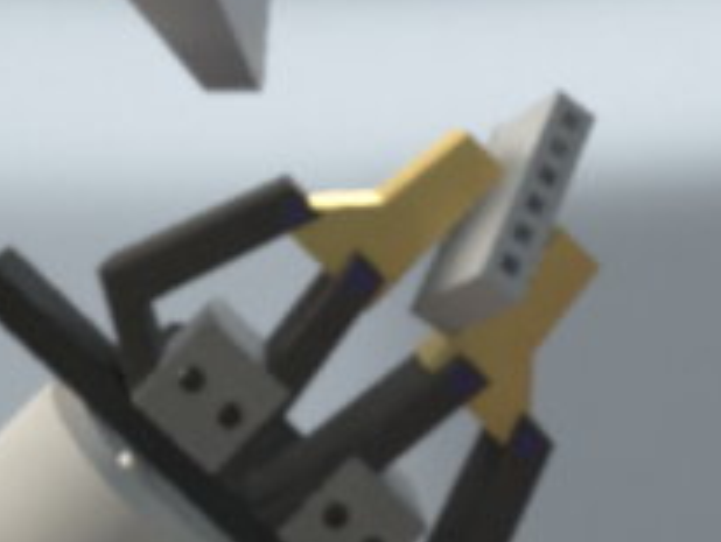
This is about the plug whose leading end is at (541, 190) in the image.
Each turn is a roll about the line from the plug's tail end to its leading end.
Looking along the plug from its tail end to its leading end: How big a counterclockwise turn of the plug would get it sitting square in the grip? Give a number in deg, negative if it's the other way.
+11.6
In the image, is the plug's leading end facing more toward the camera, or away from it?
toward
